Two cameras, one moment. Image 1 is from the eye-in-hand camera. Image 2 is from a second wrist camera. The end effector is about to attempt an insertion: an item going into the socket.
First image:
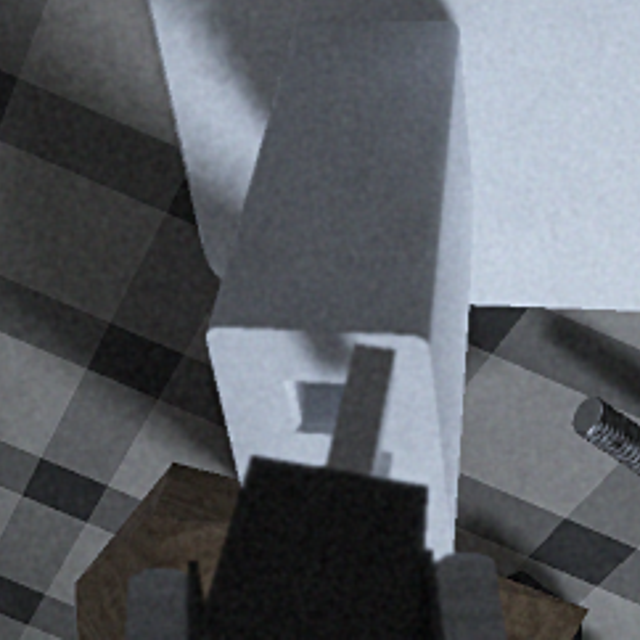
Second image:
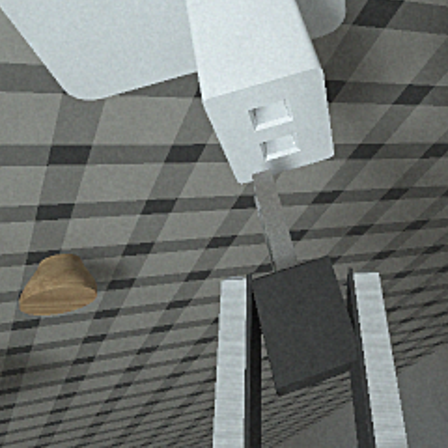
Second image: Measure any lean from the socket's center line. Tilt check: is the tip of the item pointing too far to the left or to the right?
left

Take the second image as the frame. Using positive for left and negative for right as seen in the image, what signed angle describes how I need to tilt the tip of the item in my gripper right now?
-2°

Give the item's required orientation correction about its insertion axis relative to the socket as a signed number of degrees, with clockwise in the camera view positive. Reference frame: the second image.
-6°

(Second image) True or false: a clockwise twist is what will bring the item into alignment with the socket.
False

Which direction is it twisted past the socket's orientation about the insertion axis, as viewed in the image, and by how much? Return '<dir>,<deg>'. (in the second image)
clockwise,6

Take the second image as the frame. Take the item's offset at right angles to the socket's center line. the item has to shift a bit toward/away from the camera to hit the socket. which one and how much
toward, 11.1 mm

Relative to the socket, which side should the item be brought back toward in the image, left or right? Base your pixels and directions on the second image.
Right

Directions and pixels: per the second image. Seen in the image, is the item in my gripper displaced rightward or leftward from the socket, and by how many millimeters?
Leftward, 5.0 mm

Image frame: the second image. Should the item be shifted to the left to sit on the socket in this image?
No

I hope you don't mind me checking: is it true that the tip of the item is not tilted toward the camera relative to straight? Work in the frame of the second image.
No
